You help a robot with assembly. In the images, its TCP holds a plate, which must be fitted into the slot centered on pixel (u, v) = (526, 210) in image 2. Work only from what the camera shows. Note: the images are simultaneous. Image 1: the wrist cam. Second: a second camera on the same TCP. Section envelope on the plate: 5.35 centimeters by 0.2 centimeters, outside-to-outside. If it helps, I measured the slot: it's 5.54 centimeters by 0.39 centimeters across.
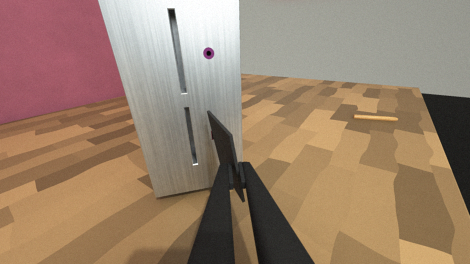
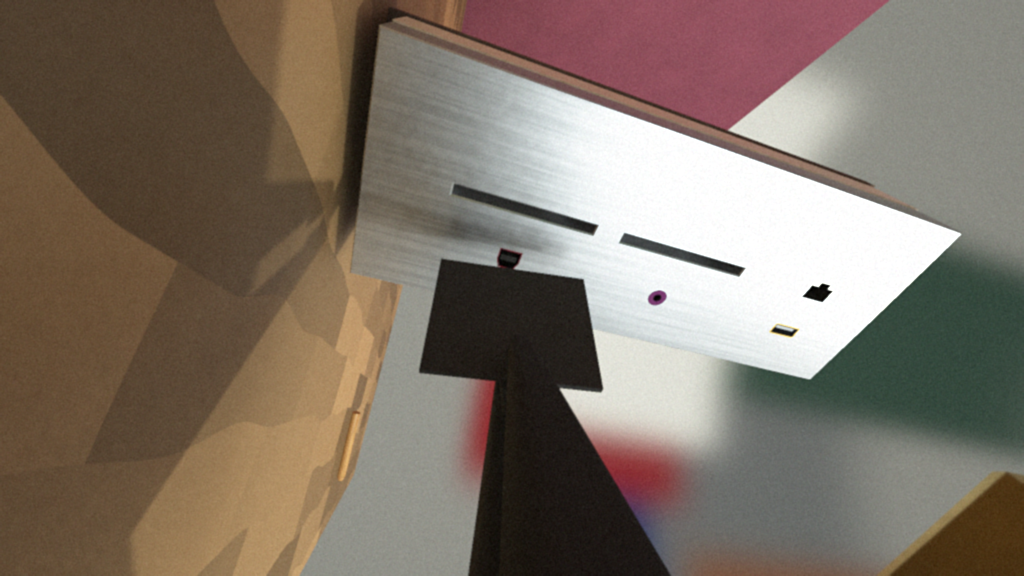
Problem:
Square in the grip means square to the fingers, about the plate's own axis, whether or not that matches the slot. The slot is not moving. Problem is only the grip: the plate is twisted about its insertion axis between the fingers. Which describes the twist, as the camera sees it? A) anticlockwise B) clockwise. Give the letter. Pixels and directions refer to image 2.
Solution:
A
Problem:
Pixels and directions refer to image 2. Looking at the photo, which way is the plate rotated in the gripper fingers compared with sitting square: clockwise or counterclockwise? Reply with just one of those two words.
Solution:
counterclockwise
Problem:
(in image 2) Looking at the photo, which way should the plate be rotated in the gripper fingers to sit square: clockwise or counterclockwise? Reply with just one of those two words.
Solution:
clockwise
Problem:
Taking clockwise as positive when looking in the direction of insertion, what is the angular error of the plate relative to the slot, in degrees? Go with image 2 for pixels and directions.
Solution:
-7°
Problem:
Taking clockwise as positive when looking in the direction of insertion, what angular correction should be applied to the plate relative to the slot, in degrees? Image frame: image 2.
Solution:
7°
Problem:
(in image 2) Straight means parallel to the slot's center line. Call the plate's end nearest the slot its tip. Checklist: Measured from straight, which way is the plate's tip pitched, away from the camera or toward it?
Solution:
The tip is pitched 9° toward the camera.
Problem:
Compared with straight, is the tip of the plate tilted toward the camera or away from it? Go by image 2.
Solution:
The tip is tilted 9° toward the camera.
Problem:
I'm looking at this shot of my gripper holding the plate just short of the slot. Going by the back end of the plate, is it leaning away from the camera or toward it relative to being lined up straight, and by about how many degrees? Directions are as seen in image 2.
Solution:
Away from the camera, 9°
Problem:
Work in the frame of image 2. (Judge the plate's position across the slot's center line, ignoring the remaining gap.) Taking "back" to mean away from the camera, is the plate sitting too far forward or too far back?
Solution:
too far back
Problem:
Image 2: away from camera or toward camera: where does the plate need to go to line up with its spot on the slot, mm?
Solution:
toward camera, 18 mm
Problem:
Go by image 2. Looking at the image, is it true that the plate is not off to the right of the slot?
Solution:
Yes
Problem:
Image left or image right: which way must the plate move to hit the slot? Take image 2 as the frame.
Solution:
Image right
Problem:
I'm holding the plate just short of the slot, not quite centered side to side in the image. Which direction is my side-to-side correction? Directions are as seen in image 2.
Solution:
Rightward.
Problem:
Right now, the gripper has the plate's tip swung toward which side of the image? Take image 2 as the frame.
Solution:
Right
